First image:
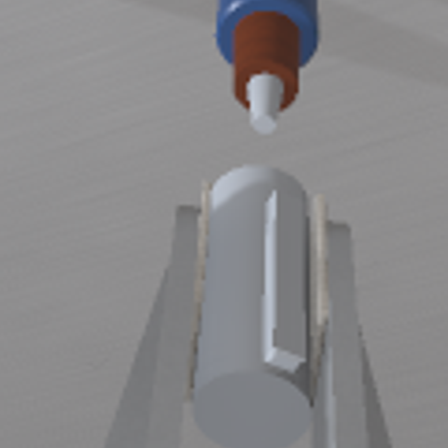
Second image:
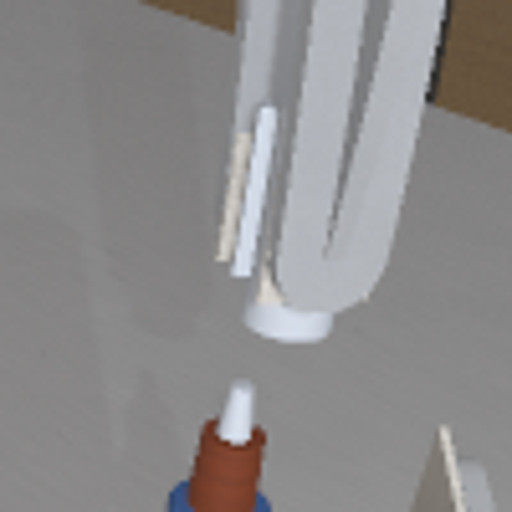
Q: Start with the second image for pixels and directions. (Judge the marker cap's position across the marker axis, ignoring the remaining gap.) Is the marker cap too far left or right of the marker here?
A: right
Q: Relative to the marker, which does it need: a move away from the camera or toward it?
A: toward
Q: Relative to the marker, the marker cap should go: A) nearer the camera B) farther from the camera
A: A
